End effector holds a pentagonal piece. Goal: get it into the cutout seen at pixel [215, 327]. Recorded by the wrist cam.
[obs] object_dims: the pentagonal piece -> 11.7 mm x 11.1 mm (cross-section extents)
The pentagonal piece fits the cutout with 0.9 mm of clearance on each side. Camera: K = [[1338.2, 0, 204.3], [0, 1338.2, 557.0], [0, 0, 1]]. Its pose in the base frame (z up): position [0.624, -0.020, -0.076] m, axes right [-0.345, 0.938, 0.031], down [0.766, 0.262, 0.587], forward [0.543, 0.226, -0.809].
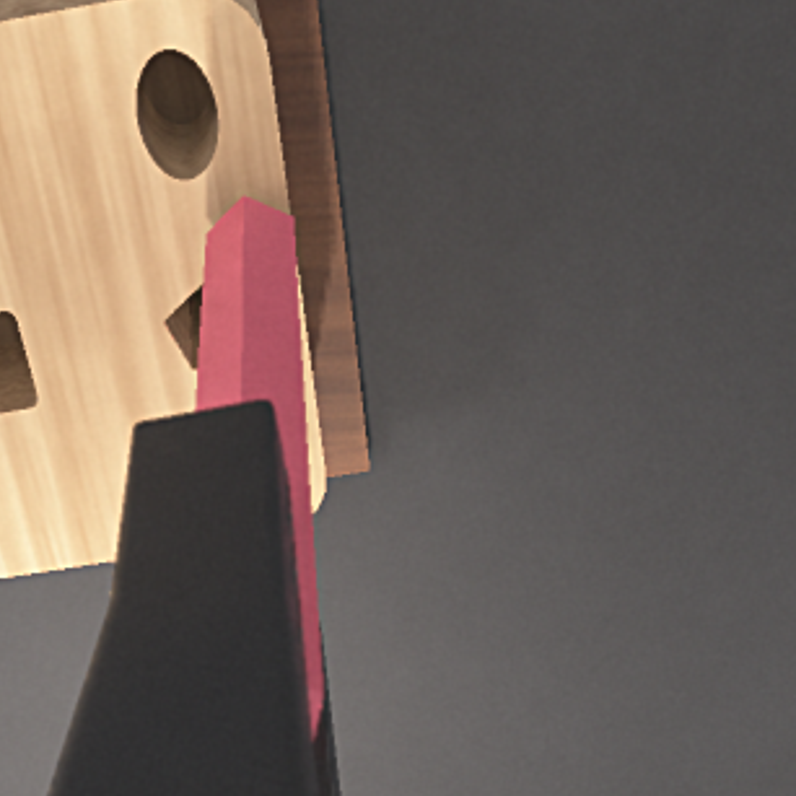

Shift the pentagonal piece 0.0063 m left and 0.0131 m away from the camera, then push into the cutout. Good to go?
Not yet. Tilt the pentagonal piece's back end 4° right, pivoting on its leading end. Turn it 3° clockwise, as seen from its back end. Then make that move, and push it straight in.
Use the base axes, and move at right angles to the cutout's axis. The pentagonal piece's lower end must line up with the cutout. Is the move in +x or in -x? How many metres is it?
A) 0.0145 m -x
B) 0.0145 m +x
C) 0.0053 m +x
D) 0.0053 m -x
B
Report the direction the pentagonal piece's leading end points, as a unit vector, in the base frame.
[-0.05, 0.05, -1.00]
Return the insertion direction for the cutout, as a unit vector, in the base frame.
[0.00, 0.00, -1.00]
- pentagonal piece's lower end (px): [252, 238]
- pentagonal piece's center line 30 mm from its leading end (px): [252, 349]
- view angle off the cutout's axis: 26°
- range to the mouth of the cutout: 18.8 cm
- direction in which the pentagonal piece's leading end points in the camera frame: [0.03, -0.61, 0.79]
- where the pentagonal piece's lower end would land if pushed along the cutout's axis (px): [251, 233]
